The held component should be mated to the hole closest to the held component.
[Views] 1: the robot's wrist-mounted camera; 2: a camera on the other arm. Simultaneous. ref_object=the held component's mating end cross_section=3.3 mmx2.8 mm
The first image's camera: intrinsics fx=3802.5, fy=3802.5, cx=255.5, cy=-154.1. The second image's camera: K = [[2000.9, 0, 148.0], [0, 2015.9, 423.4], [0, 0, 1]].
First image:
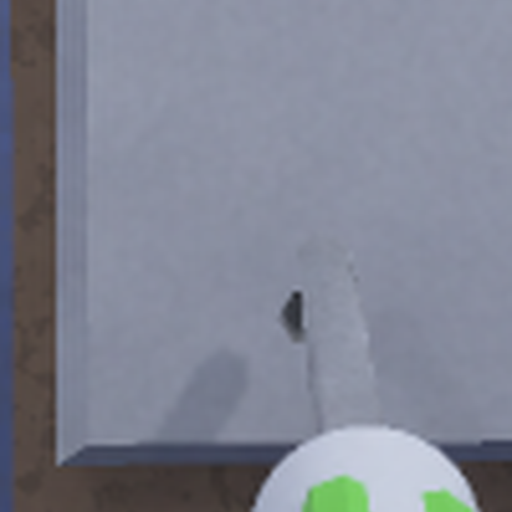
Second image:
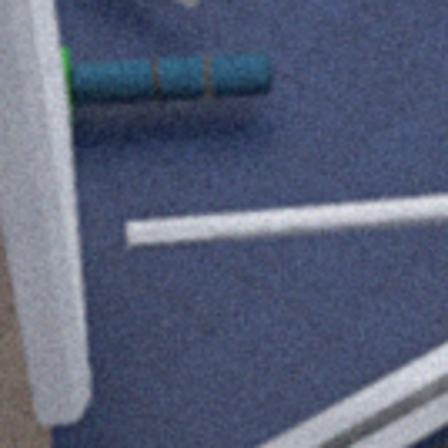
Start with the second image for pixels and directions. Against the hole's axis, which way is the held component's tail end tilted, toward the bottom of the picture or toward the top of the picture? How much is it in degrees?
down, 1°

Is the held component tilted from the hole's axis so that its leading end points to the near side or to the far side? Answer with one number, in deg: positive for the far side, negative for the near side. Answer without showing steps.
0

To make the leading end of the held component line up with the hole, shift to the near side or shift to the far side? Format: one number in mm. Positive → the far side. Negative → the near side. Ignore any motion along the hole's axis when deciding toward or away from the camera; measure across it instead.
4

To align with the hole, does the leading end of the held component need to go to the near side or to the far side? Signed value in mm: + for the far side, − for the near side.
4

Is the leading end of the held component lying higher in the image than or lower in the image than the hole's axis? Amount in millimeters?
higher, 4 mm

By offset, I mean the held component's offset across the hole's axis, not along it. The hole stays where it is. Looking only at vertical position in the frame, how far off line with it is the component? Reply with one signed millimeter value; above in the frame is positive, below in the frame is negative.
+4 mm
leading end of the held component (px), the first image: (324, 258)
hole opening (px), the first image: (308, 317)
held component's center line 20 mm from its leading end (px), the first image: (340, 368)
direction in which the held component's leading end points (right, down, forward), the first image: [-0.02, -0.17, 0.98]
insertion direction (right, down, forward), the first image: [-0.04, -0.16, 0.99]
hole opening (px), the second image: (77, 277)
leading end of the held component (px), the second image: (127, 237)
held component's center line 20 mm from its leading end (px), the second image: (295, 222)
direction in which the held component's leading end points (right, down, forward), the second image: [-1.00, 0.09, 0.01]
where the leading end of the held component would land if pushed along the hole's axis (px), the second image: (73, 243)
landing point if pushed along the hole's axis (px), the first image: (317, 227)
